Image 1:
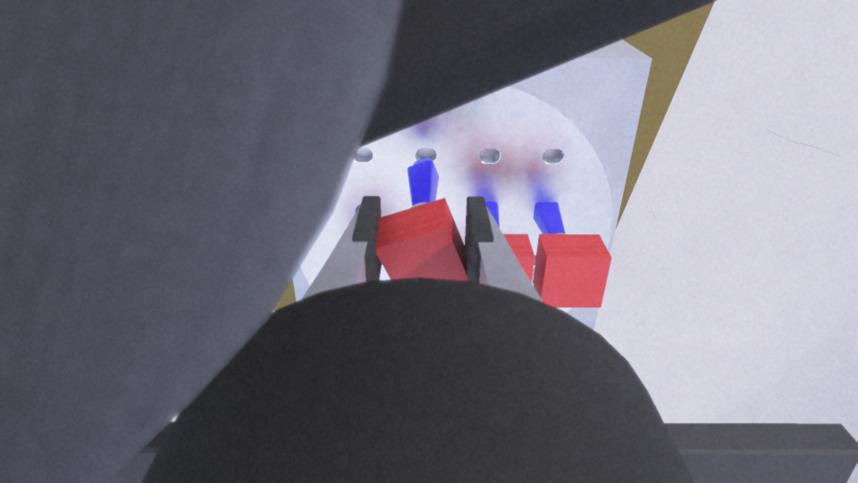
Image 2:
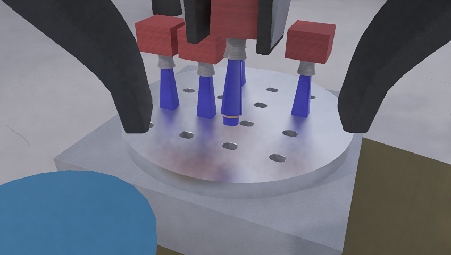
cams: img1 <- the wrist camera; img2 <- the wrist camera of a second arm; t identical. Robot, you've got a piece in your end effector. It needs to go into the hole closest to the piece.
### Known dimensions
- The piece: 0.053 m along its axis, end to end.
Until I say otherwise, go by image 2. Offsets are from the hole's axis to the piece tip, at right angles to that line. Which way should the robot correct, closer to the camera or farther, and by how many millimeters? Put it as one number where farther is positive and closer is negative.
+2 mm
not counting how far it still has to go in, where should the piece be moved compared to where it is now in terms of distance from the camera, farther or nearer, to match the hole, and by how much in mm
farther, 2 mm
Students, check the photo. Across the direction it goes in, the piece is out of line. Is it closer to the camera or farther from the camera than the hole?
Closer
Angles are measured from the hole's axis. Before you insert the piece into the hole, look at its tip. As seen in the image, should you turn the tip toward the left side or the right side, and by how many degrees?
The right side, 2 degrees
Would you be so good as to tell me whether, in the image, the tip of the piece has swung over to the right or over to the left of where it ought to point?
It has swung 2° over to the left.
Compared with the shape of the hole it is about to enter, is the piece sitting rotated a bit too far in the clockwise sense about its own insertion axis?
No
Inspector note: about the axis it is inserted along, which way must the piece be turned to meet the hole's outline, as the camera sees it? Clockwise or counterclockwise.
clockwise
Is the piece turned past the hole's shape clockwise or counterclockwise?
counterclockwise
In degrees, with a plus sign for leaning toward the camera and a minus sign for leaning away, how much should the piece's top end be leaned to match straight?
+6°
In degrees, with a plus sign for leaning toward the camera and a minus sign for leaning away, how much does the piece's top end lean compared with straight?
-6°
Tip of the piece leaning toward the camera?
Yes
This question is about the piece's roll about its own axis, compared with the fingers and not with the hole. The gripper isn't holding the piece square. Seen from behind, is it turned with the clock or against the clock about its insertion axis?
It's turned against the clock.
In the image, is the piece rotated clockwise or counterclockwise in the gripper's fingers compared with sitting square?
counterclockwise
